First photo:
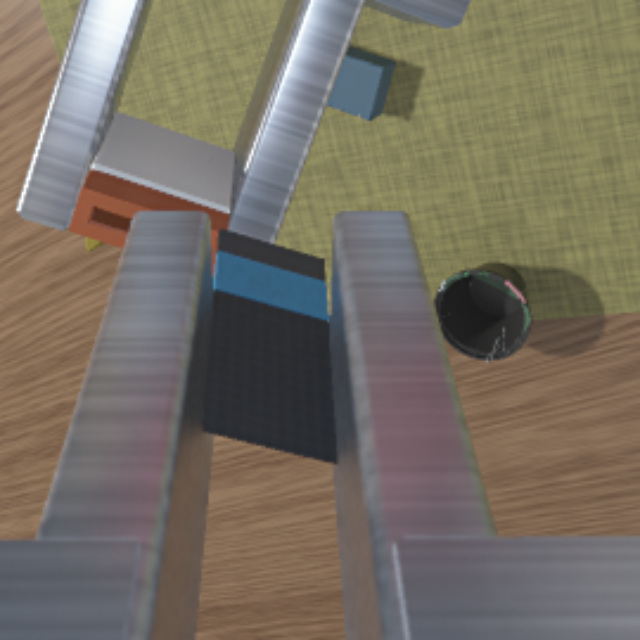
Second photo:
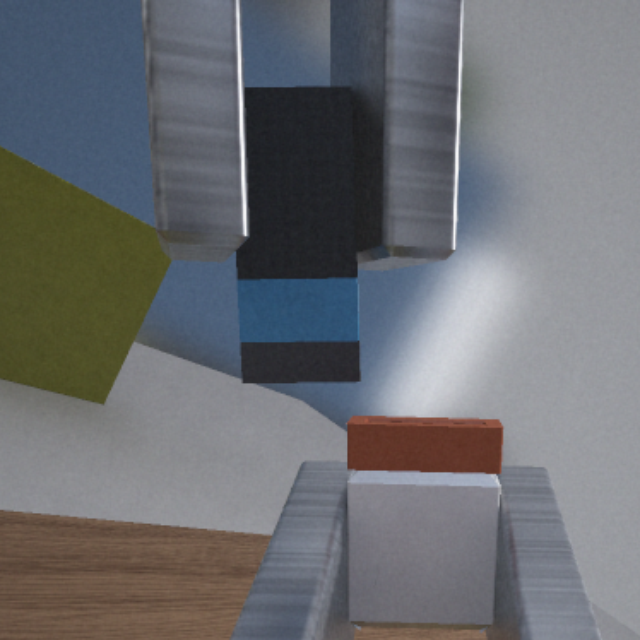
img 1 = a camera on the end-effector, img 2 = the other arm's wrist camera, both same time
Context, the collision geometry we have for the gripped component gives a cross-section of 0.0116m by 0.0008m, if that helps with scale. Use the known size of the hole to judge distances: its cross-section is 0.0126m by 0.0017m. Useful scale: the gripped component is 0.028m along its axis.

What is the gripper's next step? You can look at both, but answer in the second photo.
Tilt the gripped component's tail end 6° nearer to the camera, pivoting on its leading end. Move the gripped component 12.8 mm to the right and 4.3 mm further from the camera. Then push it straight in.

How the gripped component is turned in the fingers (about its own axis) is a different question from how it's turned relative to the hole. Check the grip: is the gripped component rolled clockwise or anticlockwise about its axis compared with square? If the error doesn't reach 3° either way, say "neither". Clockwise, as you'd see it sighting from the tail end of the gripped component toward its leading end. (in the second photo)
clockwise
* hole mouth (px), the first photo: [148, 233]
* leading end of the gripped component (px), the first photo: [271, 246]
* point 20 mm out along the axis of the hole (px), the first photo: [120, 340]
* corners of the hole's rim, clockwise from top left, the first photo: [94, 208], [205, 244], [200, 256], [90, 221]
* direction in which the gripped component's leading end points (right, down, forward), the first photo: [-0.02, -0.55, 0.84]
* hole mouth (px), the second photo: [425, 421]
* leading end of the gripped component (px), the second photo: [302, 382]
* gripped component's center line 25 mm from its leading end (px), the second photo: [291, 116]
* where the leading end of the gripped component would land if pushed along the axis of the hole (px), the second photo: [302, 427]
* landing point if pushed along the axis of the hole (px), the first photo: [271, 226]
